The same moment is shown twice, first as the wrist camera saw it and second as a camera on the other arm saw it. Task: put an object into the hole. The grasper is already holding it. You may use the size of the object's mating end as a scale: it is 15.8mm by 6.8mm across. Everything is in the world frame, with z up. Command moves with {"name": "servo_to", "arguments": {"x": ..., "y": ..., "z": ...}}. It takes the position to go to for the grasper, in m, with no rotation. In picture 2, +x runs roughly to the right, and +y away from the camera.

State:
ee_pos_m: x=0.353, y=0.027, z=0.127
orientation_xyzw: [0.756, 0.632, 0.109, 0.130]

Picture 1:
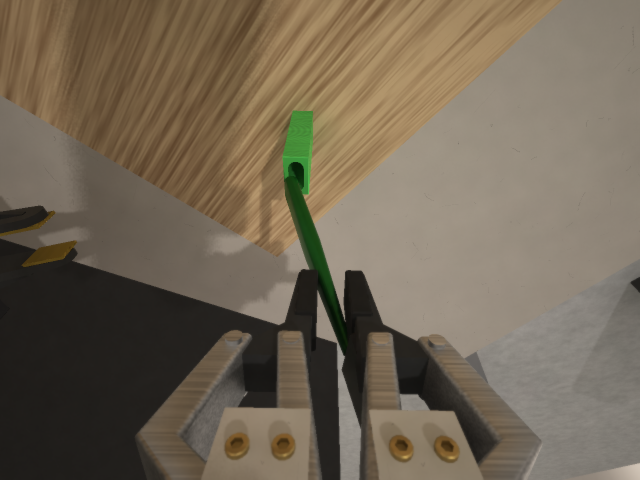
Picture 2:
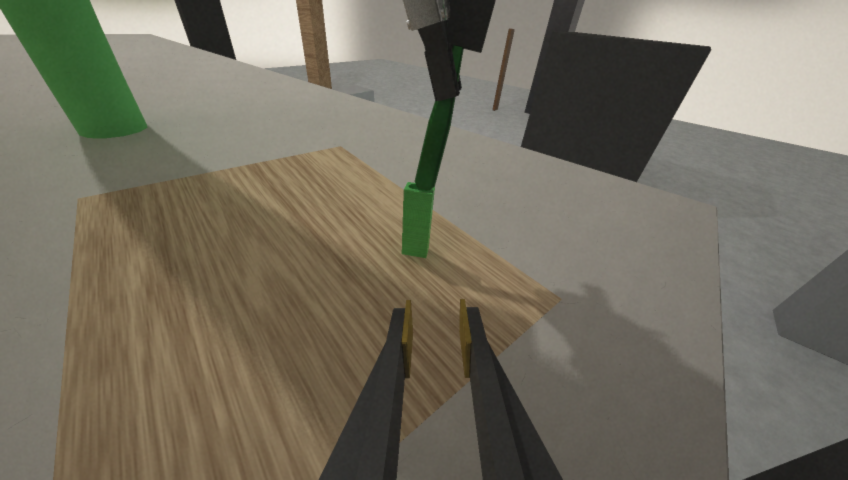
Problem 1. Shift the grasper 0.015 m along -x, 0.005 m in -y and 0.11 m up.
{"name": "servo_to", "arguments": {"x": 0.338, "y": 0.022, "z": 0.237}}
